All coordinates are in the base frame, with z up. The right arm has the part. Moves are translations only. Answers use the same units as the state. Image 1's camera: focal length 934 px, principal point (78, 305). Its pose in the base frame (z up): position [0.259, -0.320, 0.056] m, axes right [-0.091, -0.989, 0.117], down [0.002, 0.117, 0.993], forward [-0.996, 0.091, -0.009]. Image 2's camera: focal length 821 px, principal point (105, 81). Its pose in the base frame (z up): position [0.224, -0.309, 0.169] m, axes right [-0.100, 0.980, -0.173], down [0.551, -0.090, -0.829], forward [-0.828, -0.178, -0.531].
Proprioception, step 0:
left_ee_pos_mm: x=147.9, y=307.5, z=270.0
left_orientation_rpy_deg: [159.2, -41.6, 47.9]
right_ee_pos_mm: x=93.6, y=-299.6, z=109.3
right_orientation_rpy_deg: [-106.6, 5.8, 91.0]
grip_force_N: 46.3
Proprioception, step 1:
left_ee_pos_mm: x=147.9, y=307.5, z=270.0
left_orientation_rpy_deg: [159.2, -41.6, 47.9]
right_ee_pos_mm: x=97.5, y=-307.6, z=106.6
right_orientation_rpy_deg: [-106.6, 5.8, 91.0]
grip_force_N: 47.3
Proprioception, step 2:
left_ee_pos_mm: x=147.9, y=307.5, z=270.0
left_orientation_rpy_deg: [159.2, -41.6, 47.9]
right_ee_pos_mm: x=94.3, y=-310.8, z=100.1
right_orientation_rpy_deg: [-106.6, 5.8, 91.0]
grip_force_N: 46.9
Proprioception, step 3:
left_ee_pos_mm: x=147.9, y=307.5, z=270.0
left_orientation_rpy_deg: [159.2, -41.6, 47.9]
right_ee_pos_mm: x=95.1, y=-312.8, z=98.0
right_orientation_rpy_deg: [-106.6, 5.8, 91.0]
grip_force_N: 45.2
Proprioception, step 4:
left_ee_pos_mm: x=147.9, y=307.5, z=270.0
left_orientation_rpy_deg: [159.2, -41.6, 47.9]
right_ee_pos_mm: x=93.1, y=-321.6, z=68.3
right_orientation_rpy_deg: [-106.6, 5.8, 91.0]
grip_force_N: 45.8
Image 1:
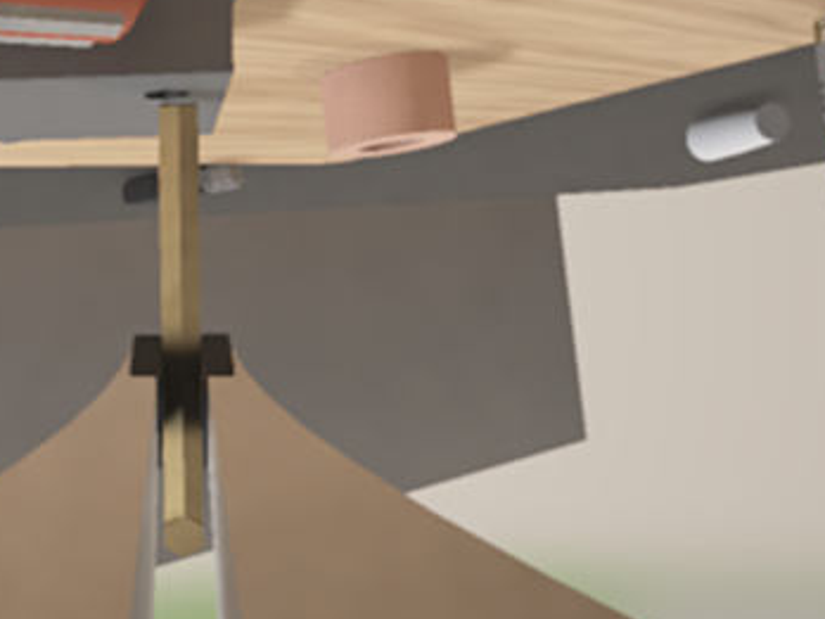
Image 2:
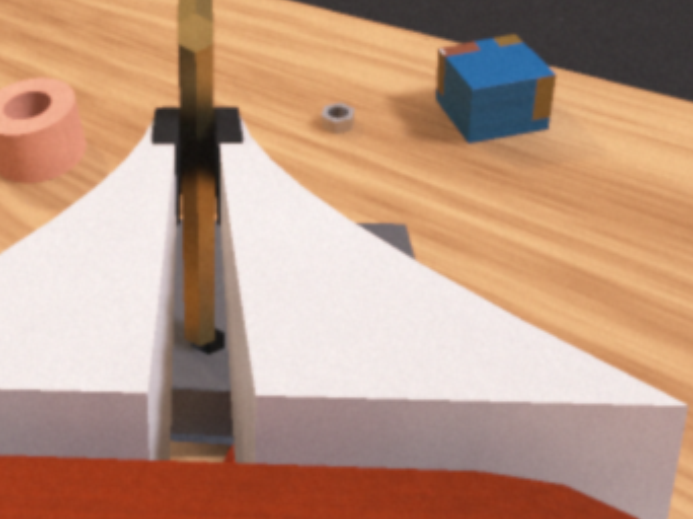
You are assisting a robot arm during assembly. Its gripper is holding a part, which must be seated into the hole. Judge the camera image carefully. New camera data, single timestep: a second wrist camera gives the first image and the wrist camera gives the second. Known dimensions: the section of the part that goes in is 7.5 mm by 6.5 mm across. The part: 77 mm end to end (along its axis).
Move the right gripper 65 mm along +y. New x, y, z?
x=93.1, y=-256.6, z=68.3
